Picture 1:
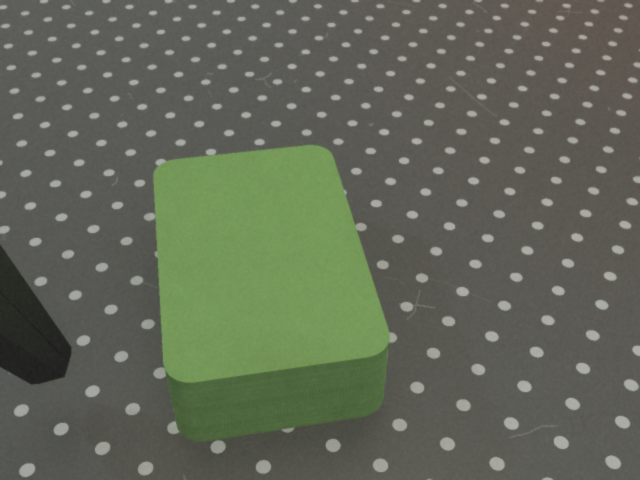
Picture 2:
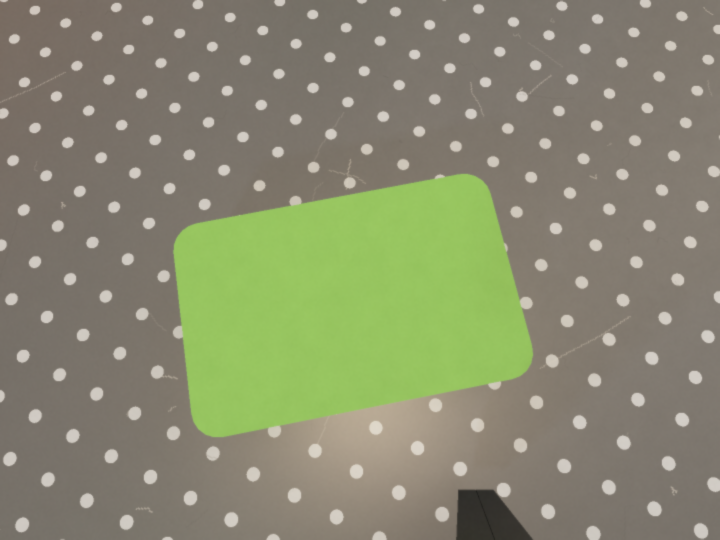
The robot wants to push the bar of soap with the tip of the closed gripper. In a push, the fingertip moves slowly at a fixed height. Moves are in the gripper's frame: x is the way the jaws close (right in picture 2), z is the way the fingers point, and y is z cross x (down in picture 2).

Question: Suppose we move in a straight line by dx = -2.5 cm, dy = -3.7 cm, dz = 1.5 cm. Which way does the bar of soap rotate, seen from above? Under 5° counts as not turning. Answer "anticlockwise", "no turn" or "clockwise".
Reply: no turn

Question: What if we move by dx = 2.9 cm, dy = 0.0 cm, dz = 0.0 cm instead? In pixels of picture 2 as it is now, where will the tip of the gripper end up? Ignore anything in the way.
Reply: (595, 503)

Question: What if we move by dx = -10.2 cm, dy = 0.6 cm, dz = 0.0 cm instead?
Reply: (64, 526)
